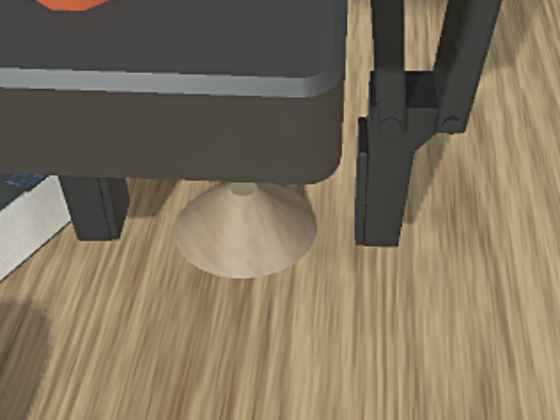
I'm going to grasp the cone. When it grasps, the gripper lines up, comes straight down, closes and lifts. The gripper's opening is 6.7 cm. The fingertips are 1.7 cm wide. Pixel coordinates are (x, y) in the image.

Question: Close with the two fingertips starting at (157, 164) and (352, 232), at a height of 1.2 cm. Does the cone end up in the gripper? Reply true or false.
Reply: false
